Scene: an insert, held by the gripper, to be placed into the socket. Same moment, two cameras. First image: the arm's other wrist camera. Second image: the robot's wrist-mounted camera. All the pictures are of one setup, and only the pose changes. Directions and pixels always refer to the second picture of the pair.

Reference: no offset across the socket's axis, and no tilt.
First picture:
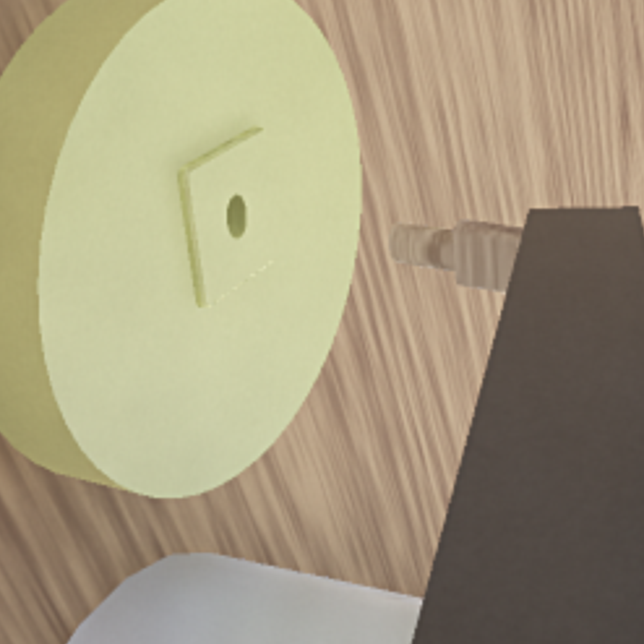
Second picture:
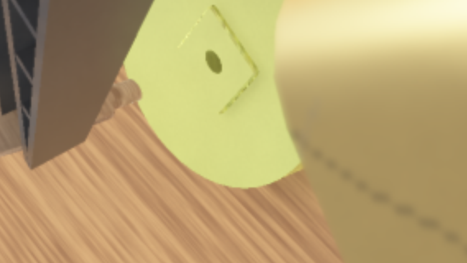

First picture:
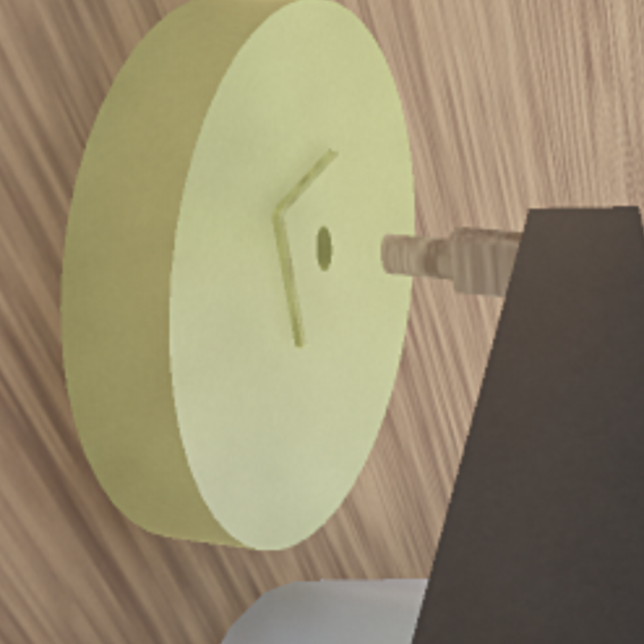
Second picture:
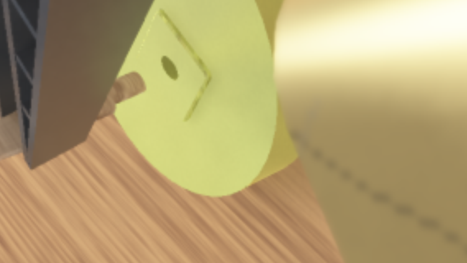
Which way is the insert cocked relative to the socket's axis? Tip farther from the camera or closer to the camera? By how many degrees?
0°
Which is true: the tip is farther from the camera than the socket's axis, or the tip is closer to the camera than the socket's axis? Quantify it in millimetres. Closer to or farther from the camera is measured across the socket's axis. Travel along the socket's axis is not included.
Closer, 0.1 mm
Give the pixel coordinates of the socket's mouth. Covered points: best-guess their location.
(169, 68)
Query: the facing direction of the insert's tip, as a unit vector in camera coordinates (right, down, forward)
[0.84, -0.41, 0.36]
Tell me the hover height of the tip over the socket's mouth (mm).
7.6 mm

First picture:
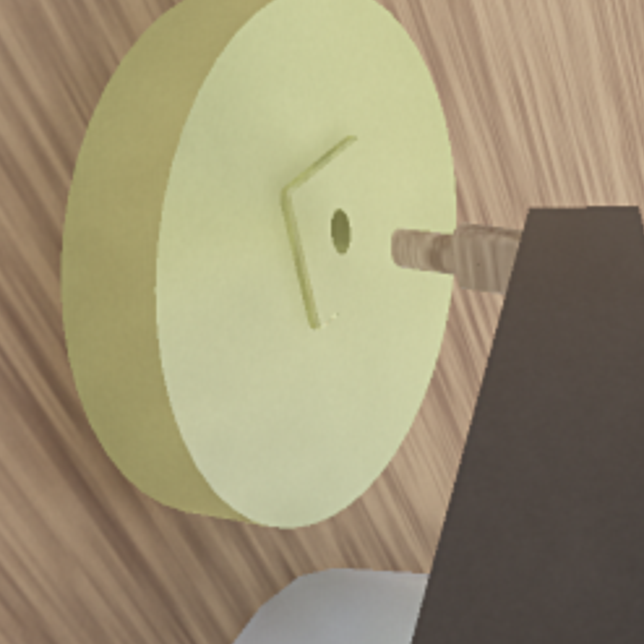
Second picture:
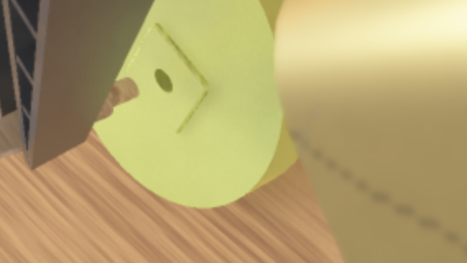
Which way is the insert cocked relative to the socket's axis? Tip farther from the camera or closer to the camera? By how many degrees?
Farther, 1°
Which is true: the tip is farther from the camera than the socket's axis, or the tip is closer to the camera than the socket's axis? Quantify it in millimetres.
Farther, 1.8 mm
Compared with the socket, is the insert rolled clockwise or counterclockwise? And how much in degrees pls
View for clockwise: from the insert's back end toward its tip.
Clockwise, 1°
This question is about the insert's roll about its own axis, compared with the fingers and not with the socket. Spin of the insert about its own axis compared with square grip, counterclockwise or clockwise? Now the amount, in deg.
Counterclockwise, 4°
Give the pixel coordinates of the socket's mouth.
(163, 80)
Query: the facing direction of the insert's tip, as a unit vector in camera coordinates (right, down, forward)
[0.78, -0.38, 0.50]
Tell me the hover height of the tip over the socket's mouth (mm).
6.5 mm
